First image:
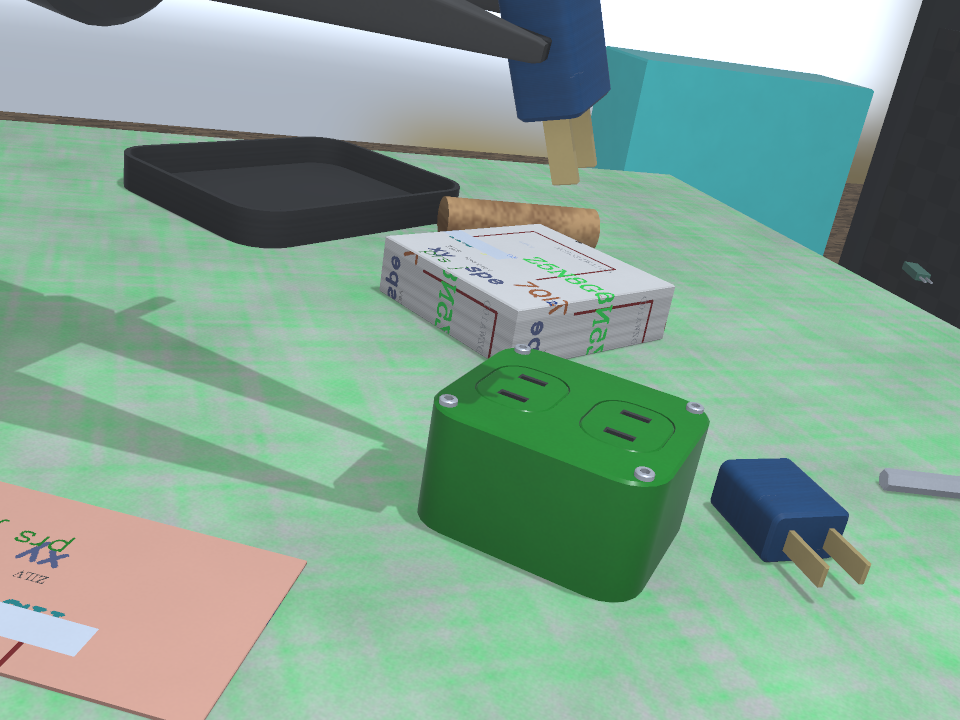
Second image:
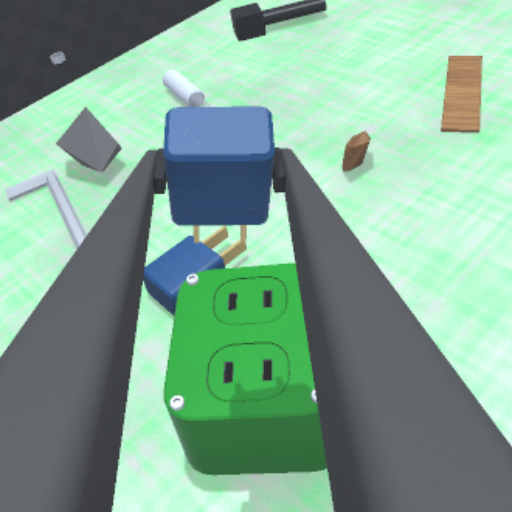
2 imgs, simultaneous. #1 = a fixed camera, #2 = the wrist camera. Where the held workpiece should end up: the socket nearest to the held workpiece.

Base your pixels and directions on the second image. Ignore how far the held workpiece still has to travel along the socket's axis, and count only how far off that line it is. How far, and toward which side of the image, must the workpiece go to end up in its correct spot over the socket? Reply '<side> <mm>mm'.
left 2mm

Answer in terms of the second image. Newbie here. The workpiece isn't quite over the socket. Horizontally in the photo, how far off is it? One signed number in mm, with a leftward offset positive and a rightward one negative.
-2 mm

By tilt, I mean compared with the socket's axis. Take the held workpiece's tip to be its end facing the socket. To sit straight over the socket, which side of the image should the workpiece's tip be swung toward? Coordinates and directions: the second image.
Right

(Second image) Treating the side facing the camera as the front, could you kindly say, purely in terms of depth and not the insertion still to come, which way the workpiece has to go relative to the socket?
Toward the front

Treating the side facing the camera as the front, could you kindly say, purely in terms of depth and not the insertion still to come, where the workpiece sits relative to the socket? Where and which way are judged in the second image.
Behind it

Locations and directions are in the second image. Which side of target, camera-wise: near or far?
Far.

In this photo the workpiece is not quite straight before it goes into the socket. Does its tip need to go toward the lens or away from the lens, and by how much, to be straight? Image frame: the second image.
Toward the lens, 18°
